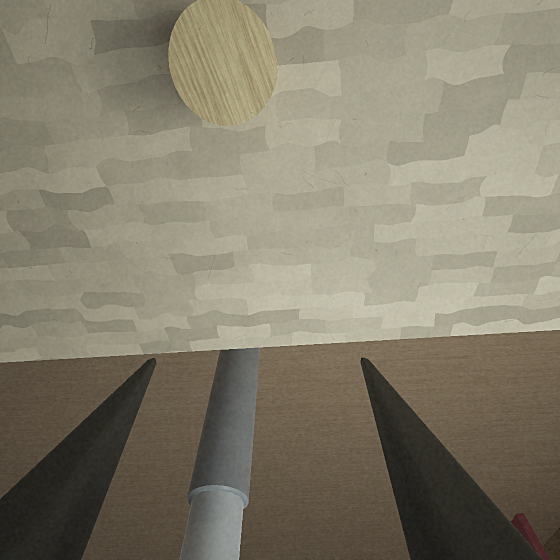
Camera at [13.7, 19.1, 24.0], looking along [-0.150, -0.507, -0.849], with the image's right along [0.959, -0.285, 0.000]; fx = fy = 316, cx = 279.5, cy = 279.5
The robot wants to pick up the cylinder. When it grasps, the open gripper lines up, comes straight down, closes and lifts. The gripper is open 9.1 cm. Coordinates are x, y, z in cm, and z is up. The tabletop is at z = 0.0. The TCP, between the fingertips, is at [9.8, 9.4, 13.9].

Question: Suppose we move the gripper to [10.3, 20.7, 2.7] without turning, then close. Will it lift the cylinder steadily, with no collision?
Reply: Yes

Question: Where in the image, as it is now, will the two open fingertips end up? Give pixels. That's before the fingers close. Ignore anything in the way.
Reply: [132, 73] and [293, 72]

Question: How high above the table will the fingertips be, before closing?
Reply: 2.7 cm

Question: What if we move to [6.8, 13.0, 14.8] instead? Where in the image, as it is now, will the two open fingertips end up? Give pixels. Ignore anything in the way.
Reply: [28, 329] and [269, 328]

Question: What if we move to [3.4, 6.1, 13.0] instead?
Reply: [85, 411] and [250, 411]

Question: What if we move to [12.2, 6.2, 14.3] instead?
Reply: [229, 402] and [421, 401]

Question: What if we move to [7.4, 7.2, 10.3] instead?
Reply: [157, 348] and [311, 347]
